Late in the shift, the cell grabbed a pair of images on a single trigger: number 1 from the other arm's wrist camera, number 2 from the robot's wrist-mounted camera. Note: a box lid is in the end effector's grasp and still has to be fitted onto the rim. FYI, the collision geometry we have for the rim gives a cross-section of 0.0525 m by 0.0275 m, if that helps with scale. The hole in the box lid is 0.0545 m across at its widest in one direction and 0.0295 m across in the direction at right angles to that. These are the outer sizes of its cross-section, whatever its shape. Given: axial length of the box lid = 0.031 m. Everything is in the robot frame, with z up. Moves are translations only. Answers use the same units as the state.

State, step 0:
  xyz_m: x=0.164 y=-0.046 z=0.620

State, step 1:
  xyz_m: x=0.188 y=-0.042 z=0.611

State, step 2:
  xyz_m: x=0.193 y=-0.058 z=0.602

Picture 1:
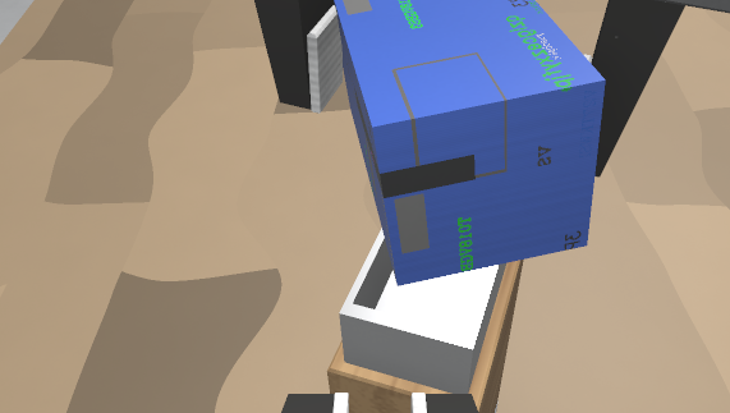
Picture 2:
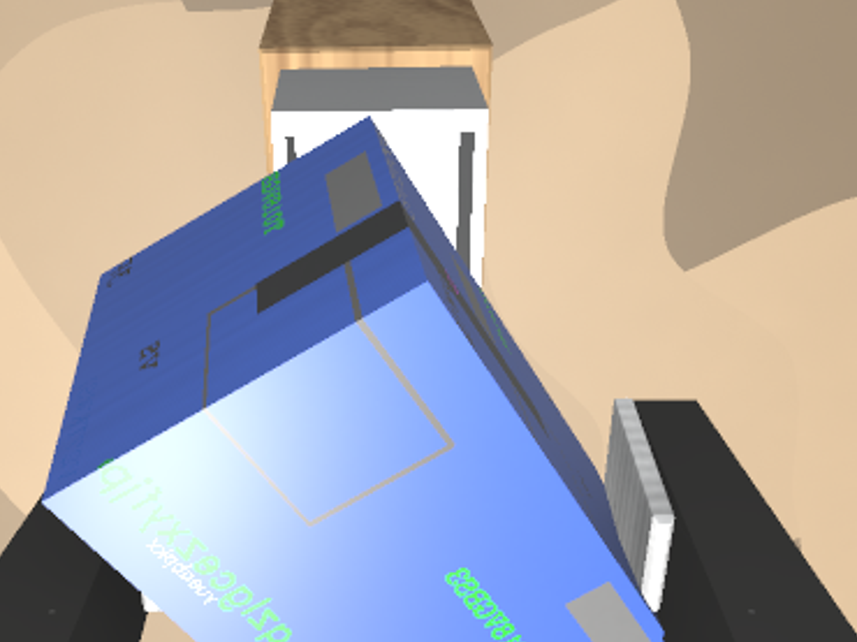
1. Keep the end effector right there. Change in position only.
x=0.000 y=0.000 z=0.000
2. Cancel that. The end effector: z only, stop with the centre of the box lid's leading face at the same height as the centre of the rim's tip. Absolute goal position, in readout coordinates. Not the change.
x=0.193 y=-0.058 z=0.579
